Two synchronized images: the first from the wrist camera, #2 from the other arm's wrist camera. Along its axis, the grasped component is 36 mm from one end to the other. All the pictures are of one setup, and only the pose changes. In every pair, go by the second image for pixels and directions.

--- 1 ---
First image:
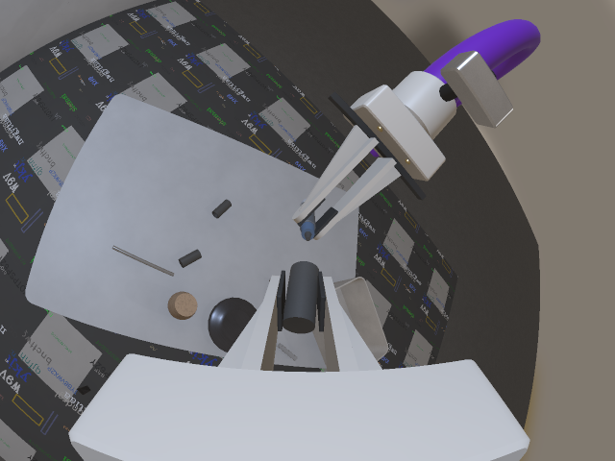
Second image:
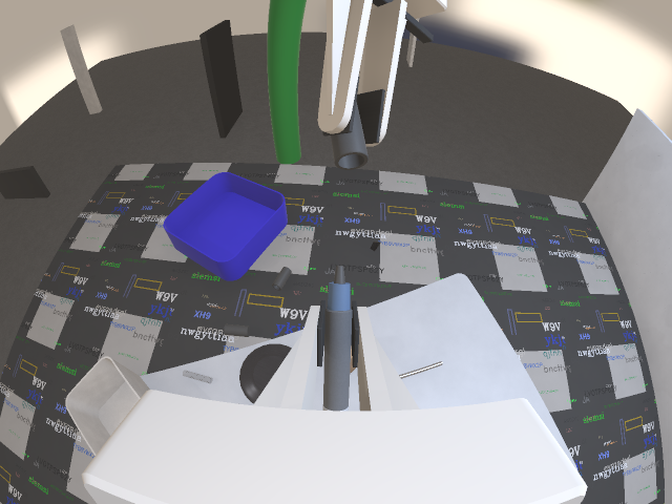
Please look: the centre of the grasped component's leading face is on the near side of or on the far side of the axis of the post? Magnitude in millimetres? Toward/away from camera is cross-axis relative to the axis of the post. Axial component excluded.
0.9 mm to the near side
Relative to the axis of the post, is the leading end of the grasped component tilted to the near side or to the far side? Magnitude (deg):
16° to the near side
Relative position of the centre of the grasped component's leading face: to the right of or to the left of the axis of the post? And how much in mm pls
4.2 mm right
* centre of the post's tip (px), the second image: (340, 265)

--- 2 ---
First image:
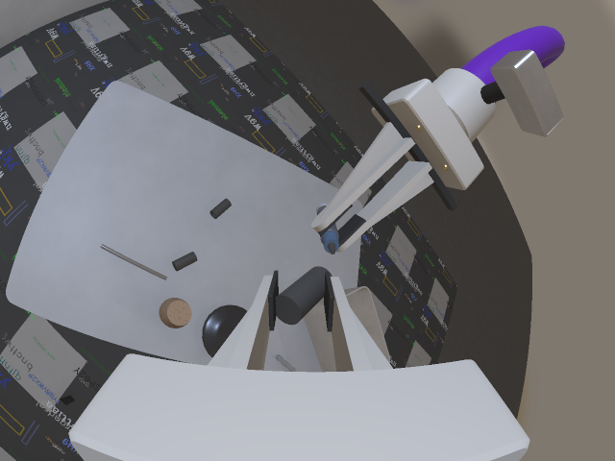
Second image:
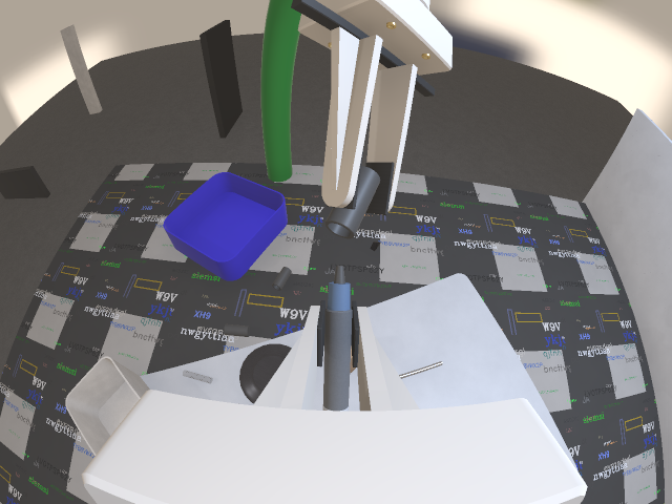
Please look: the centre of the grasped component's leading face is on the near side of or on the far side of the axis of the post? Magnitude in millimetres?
11.5 mm to the far side
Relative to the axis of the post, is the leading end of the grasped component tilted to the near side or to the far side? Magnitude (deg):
21° to the near side
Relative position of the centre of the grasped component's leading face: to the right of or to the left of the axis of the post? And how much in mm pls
0.8 mm left
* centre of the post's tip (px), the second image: (340, 265)

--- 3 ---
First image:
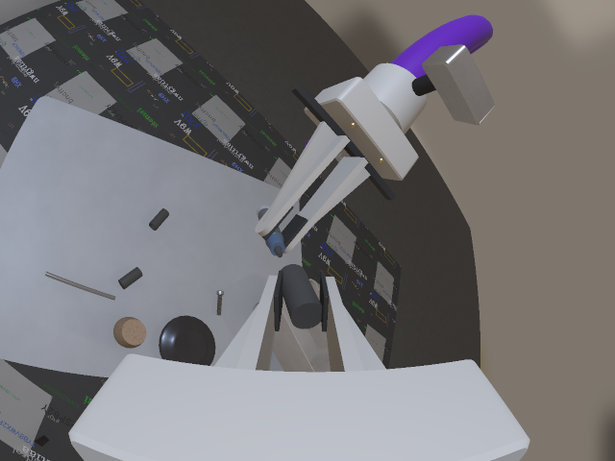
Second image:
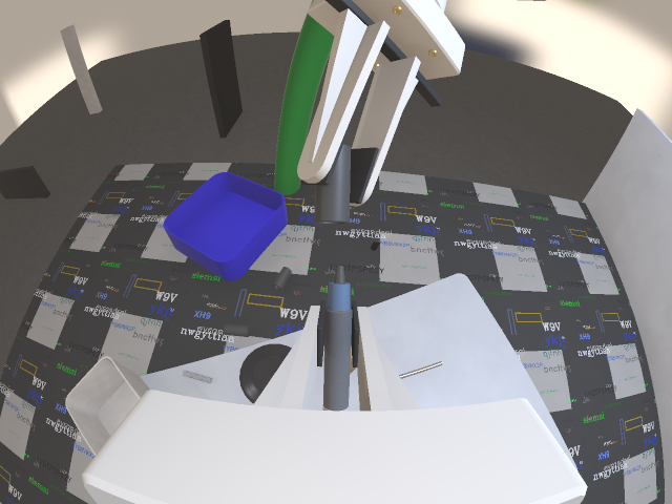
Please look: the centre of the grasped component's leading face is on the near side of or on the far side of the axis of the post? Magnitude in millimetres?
0.1 mm to the far side
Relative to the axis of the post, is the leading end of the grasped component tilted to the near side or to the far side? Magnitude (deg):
0°
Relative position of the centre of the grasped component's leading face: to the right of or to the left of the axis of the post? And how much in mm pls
4.4 mm left
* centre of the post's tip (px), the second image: (340, 265)

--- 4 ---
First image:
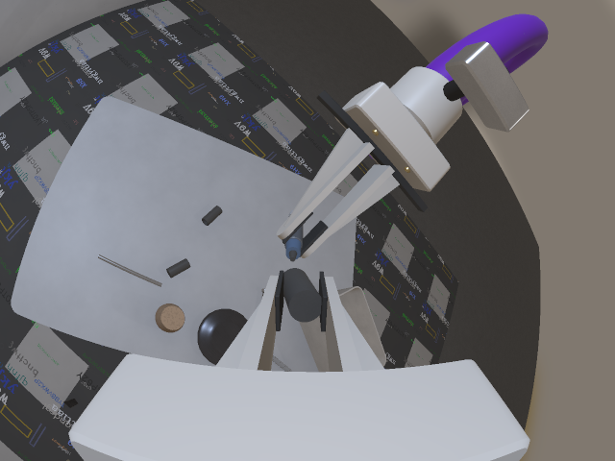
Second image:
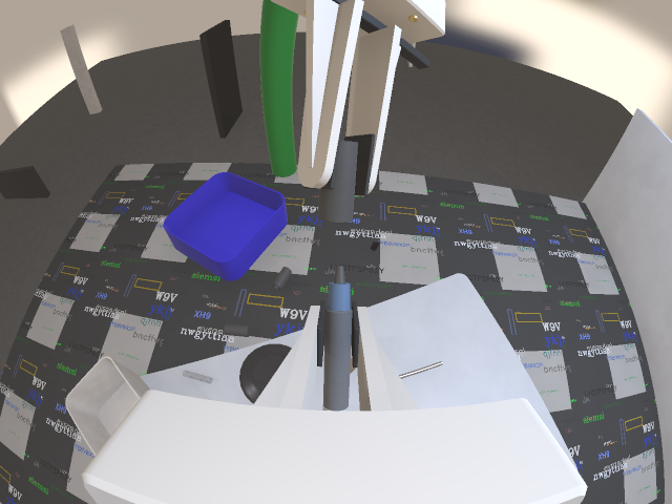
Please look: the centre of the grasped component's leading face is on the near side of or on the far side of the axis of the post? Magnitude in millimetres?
0.6 mm to the far side
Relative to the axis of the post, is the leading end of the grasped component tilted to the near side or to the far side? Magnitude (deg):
18° to the far side
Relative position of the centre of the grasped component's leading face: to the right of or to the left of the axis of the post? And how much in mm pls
2.8 mm left
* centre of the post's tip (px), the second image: (340, 265)
